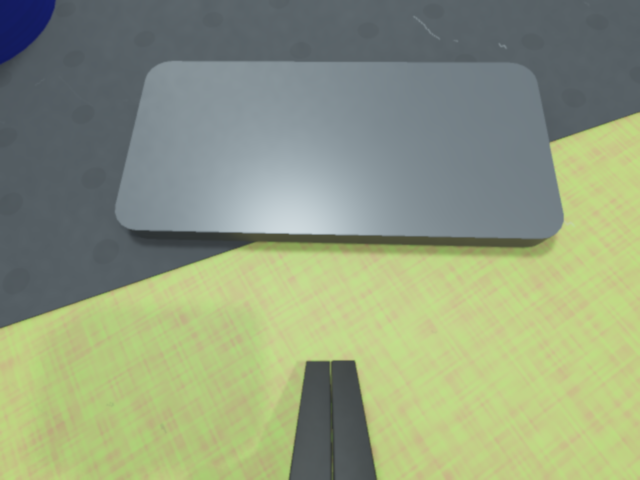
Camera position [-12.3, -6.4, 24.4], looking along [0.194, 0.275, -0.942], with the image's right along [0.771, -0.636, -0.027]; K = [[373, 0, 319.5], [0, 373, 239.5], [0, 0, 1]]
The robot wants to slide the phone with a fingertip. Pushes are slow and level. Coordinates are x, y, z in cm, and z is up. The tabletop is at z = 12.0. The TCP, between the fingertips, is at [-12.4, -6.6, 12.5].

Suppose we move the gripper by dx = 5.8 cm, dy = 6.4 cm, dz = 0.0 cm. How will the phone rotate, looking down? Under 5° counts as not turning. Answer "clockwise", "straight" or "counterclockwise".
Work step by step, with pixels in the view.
The push goes from [330, 379] to [339, 135].
In the view, it goes mostly up.
The center of mass is at [336, 147].
The push's line passes through the center of mass.
Pushing up, through the center of mass, slides it with almost no turn.
Answer: straight

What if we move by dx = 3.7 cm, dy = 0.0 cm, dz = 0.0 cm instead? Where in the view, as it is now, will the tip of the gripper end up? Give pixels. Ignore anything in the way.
[420, 299]

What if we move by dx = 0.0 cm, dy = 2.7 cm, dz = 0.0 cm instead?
[275, 308]
